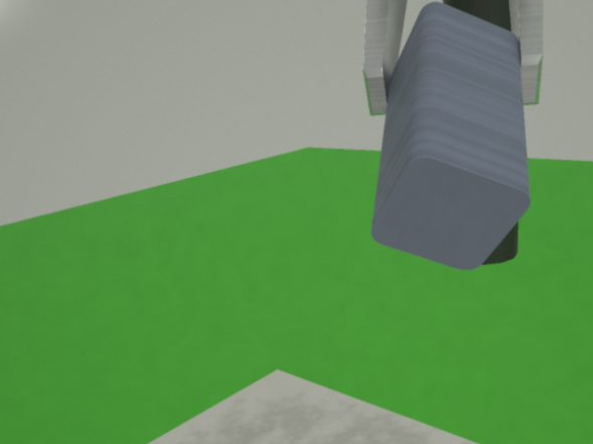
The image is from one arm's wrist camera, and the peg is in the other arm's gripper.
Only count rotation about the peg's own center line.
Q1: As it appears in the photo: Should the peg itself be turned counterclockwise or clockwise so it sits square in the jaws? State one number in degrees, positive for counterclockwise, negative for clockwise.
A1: +29
